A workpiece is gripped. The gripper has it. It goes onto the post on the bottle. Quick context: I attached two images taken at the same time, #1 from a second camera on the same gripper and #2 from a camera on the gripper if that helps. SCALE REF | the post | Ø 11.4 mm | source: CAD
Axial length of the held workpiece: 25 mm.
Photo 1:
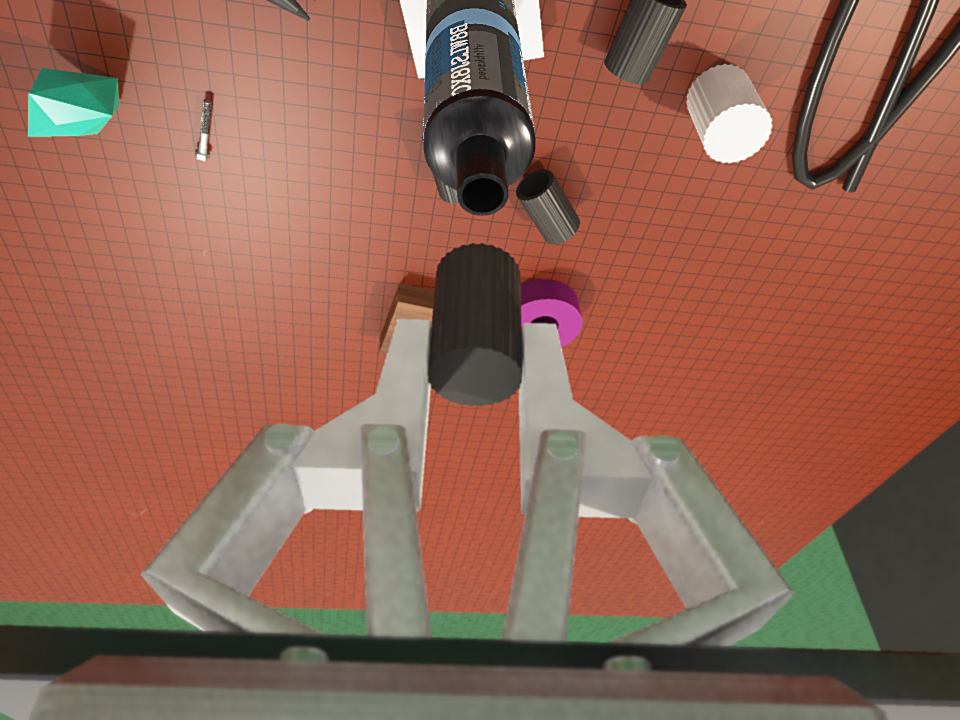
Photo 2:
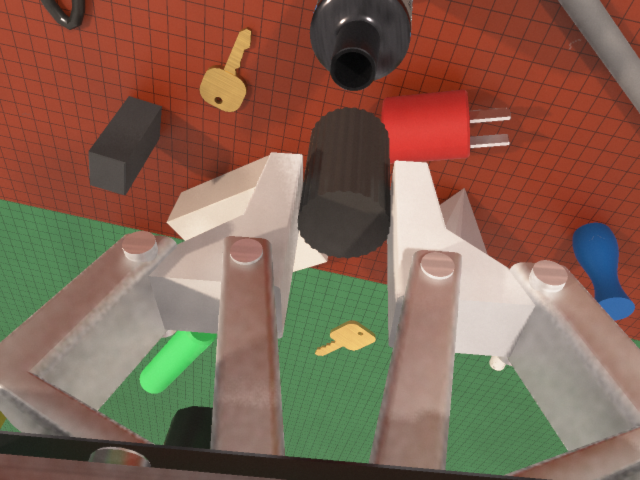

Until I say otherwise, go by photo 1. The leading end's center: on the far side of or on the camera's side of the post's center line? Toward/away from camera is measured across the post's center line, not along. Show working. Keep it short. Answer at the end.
Photo 1: leading end at (478, 275), post at (482, 195)
Photo 2: leading end at (349, 141), post at (352, 70)
Let g be the gap along the axis, d the offset away from photo 1's camera, and s the offset to the right in photo 1
s ≈ -1.9 mm
In photo 1 it looks 14.9 mm out along the axis: 0.6 g + 0.8 d + 0.01 s = 14.9
In photo 2 it looks 14.0 mm out along the axis: 0.48 g - 0.86 d + 0.17 s = 14.0
Solving: g = 27.0 mm, d = -1.6 mm
=> camera's side
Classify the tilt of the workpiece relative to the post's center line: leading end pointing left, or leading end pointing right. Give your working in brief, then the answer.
Leading end at (478, 275)
20 mm back along its center line: (475, 354)
If it were straight, that would be at (482, 353)
The difference has a component of 6.7 px left
At about 5.68 px/mm, that's 6.7 / 5.68 = 1.2 mm
Its rear end leans asin(1.2 / 20) = 3° that way, so its leading end points right
=> right
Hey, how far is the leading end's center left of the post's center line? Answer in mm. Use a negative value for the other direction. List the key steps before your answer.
Leading end at (478, 275), post at (482, 195)
Gap along the axis ≈ 27.0 mm
Pushed straight on, it lands at (473, 190)
Its miss has a component of 8.8 px left
Scale that way ≈ 4.55 px/mm
Offset = 8.8 / 4.55 = 1.9 mm
=> +1.9
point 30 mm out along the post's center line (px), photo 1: (489, 292)
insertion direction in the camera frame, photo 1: [-0.04, -0.77, 0.64]
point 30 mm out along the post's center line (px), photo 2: (338, 143)
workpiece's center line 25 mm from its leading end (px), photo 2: (343, 224)
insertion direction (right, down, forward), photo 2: [0.14, -0.71, 0.69]
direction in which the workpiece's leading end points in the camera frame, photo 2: [0.08, -0.71, 0.70]
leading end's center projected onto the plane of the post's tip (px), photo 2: (360, 77)
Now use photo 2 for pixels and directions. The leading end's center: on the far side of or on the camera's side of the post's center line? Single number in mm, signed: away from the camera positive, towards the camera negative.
+1.3
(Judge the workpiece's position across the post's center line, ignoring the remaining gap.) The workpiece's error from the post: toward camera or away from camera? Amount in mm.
Away from camera, 1.3 mm.
